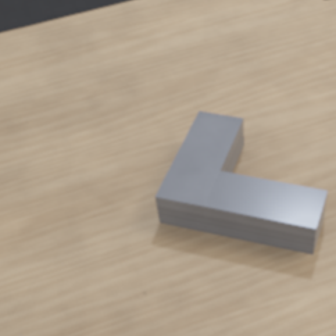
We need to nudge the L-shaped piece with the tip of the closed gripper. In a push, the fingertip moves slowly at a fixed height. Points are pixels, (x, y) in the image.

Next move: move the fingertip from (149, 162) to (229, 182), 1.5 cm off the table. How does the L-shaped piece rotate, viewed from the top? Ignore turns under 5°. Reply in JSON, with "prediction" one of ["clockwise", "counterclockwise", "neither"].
{"prediction": "neither"}
